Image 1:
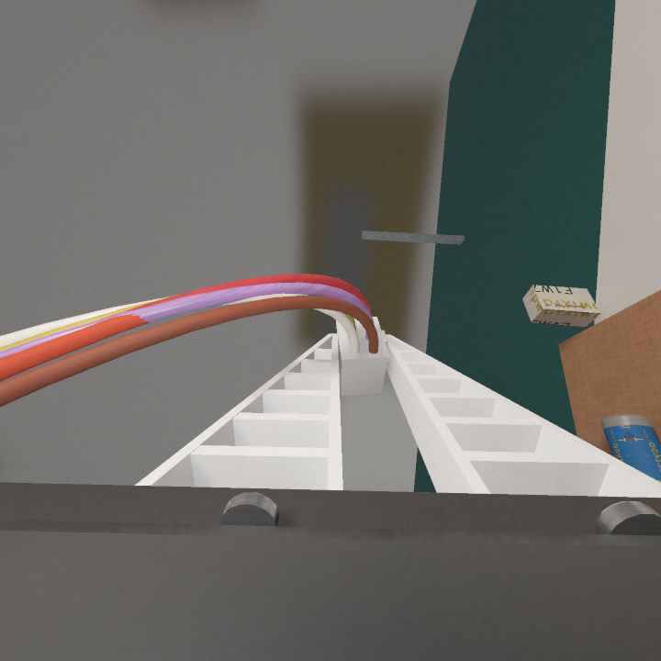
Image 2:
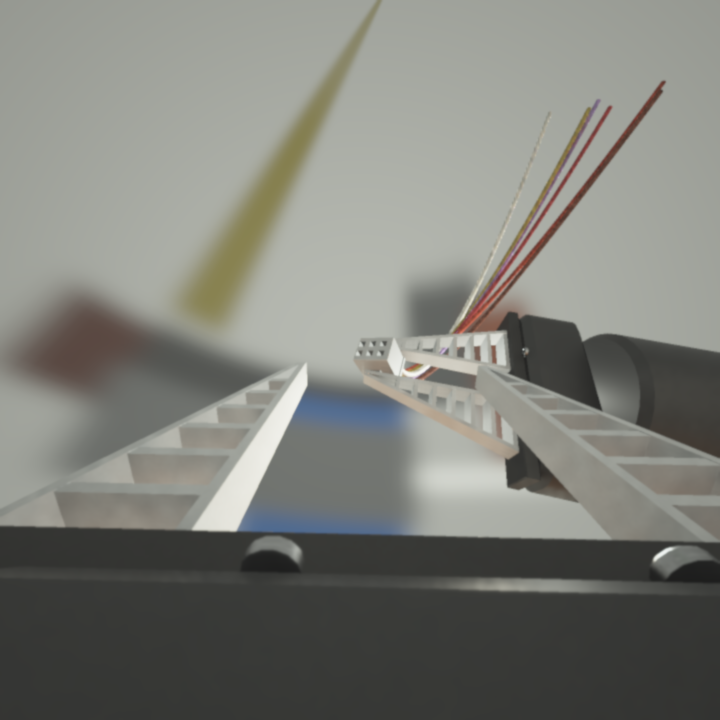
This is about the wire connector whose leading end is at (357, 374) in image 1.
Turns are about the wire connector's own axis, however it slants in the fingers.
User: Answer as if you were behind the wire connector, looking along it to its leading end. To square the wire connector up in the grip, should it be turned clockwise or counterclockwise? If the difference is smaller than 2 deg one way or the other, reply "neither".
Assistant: Clockwise

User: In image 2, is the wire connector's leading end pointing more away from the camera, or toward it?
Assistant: Toward

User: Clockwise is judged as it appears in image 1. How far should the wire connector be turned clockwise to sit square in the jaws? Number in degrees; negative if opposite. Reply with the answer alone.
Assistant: 5
